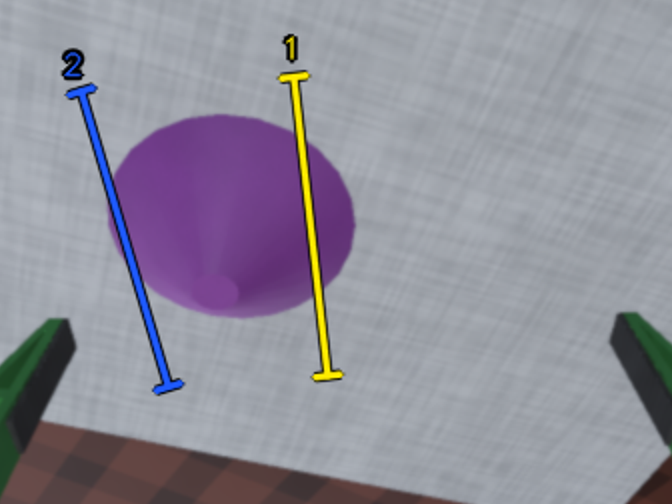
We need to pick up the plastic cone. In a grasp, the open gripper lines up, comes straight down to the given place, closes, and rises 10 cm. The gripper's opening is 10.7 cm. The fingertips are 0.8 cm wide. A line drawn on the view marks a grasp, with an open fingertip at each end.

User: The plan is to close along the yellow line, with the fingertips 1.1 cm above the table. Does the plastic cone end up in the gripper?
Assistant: No
